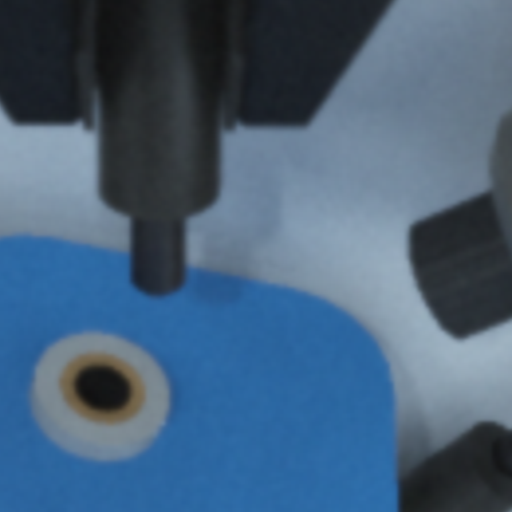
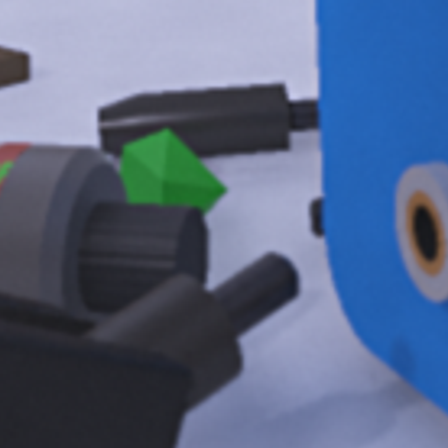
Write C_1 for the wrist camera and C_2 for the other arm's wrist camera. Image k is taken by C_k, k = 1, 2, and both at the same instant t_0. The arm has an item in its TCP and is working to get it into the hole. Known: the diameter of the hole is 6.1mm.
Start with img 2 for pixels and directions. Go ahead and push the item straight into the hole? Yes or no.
No. Swing the item's rear end 20° toward the top of the picture and 8° to the far side, pivoting on its leading end. Shift the item 1 mm toward the top of the picture and 3 mm to the near side. Then guide it straight in.
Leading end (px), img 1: (158, 286)
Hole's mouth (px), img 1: (102, 388)
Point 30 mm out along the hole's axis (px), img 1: (175, 194)
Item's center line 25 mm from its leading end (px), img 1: (160, 53)
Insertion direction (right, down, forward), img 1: [-0.25, 0.65, 0.71]
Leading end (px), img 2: (288, 271)
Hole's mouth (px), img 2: (425, 233)
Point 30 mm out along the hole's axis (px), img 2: (157, 287)
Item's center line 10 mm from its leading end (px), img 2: (213, 321)
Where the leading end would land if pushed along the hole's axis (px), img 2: (417, 244)
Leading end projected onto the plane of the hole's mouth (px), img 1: (122, 377)
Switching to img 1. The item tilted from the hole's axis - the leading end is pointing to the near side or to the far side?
Near side
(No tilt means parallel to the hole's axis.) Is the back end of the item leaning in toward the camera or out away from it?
away
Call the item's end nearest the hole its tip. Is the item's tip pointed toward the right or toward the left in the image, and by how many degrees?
Toward the right, 17°
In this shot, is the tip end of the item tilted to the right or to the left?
It's tilted to the right.
